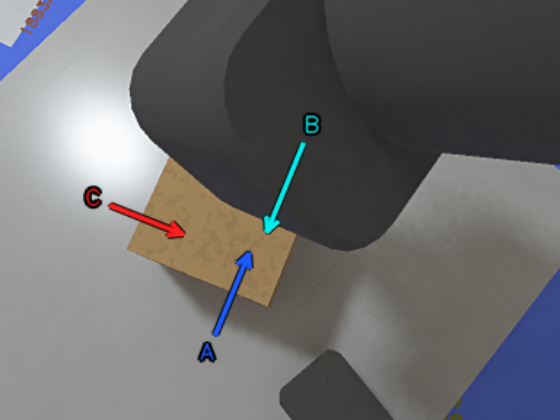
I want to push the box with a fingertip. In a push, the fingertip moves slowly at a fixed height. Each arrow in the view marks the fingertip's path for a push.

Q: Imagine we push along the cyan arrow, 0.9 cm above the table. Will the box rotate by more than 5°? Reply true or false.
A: true
